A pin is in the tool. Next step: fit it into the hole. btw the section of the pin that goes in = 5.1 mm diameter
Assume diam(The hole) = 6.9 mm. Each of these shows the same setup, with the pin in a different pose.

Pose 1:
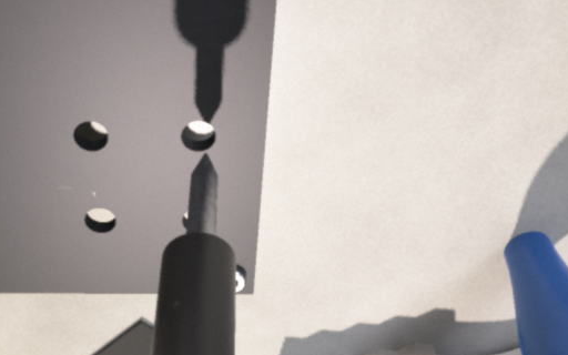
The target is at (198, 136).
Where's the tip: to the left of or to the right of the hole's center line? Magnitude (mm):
right, 1 mm

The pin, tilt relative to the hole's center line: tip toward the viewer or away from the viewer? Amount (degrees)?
away, 1.1°

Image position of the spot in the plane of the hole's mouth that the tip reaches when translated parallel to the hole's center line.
(205, 138)

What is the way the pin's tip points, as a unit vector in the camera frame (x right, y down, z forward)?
[0.06, -0.71, 0.70]

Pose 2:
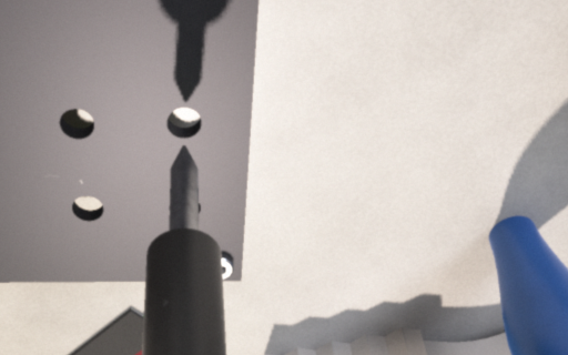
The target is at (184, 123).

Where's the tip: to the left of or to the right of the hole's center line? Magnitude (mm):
0 mm

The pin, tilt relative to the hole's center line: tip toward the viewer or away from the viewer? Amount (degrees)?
0.0°

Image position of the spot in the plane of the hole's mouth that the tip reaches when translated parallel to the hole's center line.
(184, 123)

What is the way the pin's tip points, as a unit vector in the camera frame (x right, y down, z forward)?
[0.00, -0.73, 0.68]

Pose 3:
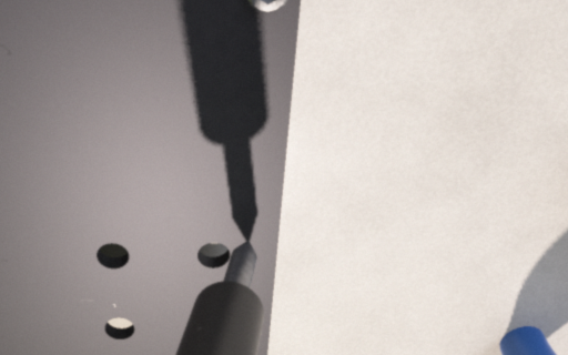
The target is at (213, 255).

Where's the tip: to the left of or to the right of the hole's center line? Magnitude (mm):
right, 7 mm

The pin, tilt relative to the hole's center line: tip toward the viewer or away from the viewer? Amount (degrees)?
away, 15.0°

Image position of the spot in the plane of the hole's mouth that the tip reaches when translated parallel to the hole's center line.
(247, 241)

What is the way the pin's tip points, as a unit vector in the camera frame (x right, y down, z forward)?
[0.18, -0.48, 0.86]

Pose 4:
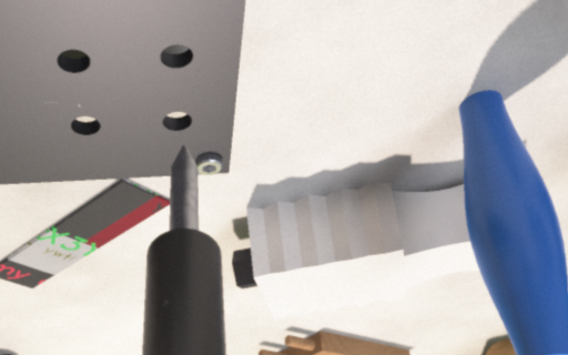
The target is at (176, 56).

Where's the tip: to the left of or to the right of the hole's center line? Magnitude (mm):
0 mm

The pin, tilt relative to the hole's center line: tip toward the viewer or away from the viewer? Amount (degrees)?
away, 20.0°

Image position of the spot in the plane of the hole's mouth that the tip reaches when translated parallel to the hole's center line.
(176, 46)

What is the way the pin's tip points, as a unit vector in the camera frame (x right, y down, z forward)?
[0.00, -0.73, 0.68]

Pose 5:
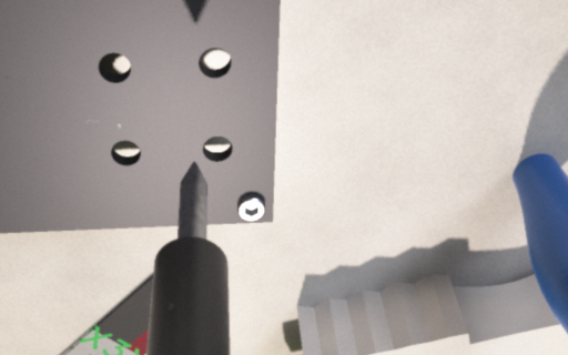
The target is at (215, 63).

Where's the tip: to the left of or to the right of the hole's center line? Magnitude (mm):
left, 5 mm

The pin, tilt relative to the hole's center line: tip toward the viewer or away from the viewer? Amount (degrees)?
away, 2.5°

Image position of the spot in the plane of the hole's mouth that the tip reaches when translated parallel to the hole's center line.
(194, 95)

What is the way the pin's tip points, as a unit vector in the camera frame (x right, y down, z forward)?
[0.03, -0.69, 0.72]

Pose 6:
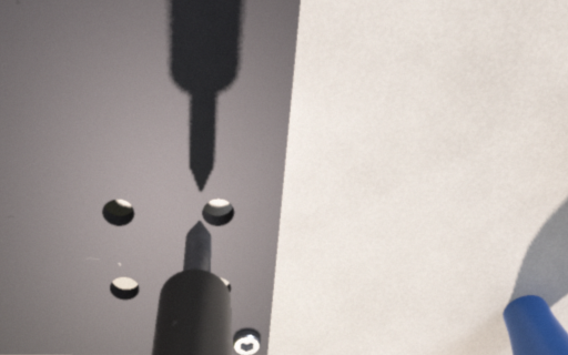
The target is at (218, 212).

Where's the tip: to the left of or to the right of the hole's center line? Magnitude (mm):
left, 4 mm

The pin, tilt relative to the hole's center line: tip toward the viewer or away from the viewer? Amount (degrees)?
away, 10.5°

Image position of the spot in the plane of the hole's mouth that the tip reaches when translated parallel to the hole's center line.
(199, 205)

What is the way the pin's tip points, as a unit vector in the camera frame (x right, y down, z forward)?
[0.04, -0.54, 0.84]

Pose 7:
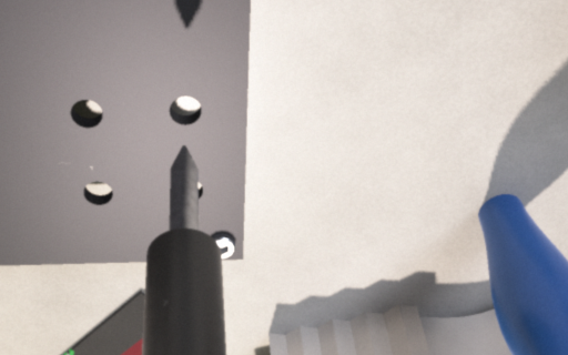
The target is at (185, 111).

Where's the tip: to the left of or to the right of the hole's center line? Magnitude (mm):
0 mm

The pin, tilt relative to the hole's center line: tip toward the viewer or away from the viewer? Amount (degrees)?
0.0°

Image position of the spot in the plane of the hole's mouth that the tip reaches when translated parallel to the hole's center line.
(184, 89)

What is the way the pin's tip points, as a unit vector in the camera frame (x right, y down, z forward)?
[0.00, -0.73, 0.68]

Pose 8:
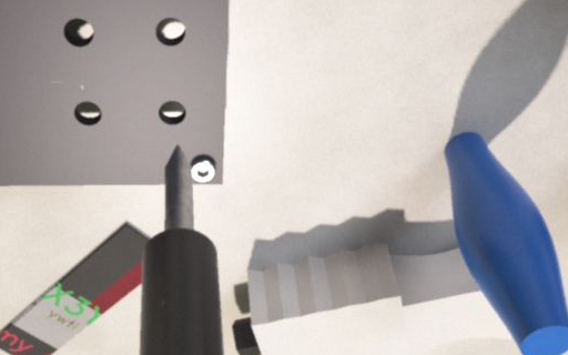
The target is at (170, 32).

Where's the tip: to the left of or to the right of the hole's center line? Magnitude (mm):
right, 2 mm

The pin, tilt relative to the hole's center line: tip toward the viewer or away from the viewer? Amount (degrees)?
0.0°

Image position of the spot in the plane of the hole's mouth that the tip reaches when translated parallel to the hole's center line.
(179, 33)

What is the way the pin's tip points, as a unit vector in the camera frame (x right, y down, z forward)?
[-0.02, -0.73, 0.68]
